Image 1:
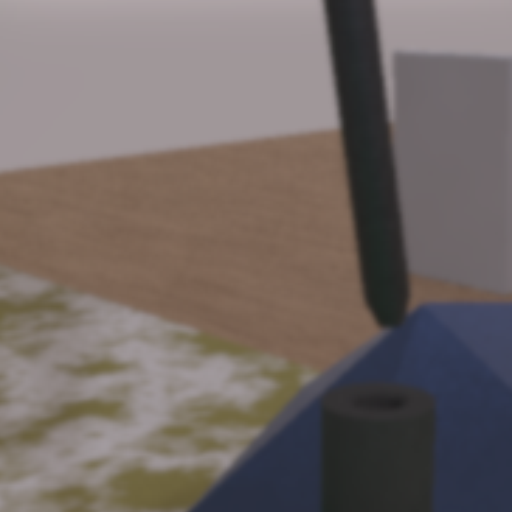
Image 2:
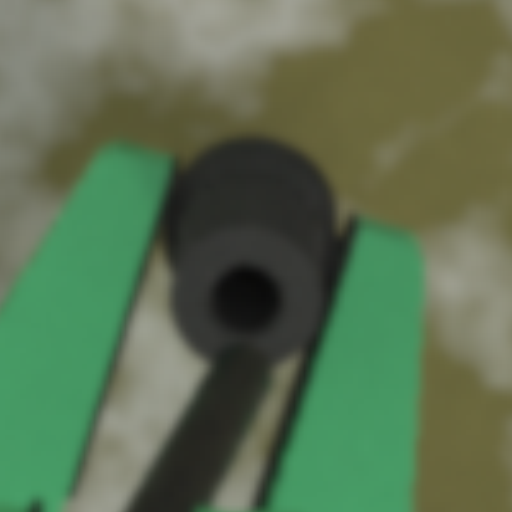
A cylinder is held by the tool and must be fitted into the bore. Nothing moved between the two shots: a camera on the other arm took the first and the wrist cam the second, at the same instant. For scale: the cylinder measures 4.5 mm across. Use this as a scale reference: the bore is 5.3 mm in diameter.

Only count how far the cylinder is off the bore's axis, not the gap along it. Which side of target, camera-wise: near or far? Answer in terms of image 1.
Near.

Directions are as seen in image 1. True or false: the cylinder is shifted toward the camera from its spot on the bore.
True

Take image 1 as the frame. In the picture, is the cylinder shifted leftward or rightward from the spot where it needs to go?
It's shifted rightward.

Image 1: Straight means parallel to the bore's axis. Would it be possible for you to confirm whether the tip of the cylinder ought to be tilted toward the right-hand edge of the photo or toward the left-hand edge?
It ought to be tilted toward the left-hand edge.

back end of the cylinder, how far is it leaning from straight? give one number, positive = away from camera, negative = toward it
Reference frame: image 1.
-2.5°

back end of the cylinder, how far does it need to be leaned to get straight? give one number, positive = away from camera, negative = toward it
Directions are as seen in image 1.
+2.5°

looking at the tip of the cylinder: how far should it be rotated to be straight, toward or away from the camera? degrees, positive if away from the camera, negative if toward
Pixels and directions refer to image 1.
-2.5°
